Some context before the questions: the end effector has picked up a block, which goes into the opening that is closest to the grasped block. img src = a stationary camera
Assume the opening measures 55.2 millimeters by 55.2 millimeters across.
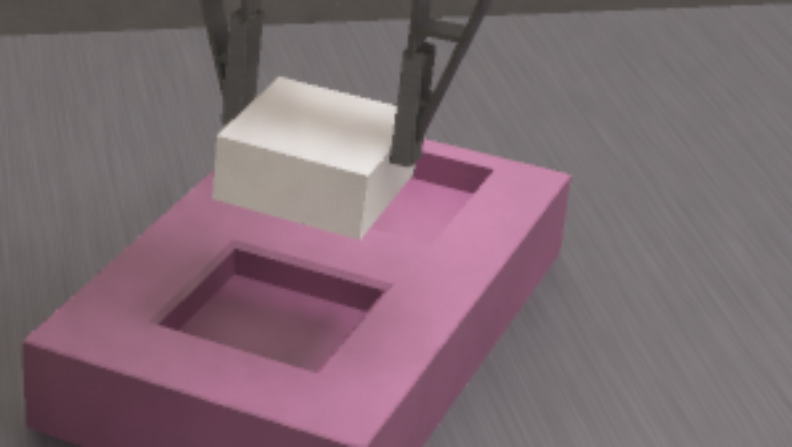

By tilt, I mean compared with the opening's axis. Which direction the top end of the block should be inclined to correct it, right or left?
It should be inclined to the left.
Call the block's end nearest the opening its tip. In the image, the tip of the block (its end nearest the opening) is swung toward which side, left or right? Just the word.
left
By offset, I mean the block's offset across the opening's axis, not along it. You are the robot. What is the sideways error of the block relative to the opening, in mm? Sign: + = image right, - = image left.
+11 mm
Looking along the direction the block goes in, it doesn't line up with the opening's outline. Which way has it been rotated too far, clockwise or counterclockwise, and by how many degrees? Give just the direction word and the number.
counterclockwise 3
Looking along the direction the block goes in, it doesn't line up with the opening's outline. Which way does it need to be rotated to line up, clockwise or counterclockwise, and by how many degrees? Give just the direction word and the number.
clockwise 3
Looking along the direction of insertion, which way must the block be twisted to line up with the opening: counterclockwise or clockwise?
clockwise
